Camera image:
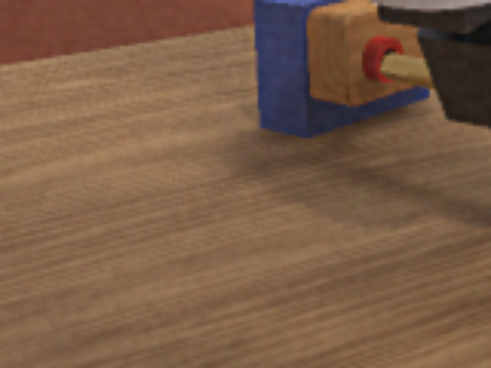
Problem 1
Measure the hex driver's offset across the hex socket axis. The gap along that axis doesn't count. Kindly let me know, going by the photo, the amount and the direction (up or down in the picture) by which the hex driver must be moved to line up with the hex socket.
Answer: Up, 1.4 mm
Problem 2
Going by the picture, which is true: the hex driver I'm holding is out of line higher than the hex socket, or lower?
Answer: lower
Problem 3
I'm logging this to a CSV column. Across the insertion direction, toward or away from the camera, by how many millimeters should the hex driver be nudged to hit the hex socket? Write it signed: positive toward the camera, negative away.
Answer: -5.4
